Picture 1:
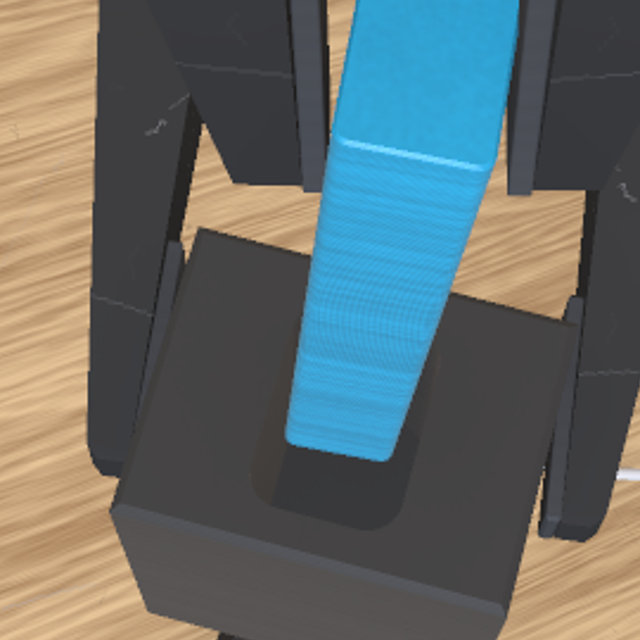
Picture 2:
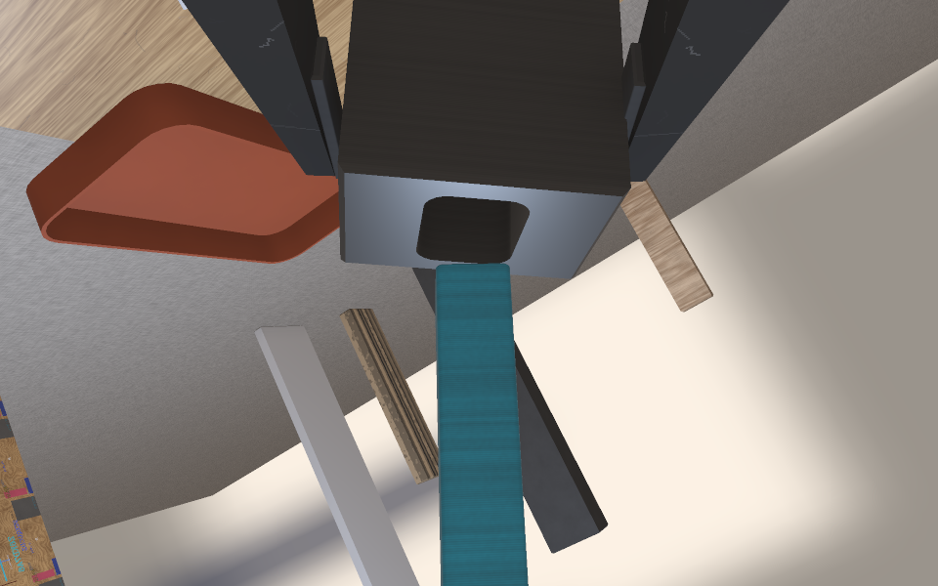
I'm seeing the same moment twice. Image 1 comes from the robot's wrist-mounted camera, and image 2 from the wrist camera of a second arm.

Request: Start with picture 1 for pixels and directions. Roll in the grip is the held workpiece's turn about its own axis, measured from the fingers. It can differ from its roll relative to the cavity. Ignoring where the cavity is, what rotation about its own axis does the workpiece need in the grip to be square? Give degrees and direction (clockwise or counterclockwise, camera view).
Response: 9° counterclockwise
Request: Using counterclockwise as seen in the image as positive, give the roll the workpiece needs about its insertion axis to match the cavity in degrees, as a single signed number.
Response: -5
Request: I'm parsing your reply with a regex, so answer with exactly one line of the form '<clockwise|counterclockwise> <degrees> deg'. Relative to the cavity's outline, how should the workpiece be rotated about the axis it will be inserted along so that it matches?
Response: clockwise 5 deg
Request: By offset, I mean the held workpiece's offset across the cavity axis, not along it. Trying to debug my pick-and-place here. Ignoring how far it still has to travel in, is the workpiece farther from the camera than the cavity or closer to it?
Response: Farther
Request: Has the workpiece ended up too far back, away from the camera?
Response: Yes
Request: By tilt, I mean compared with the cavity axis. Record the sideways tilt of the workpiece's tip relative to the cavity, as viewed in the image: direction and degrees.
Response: Left, 3°
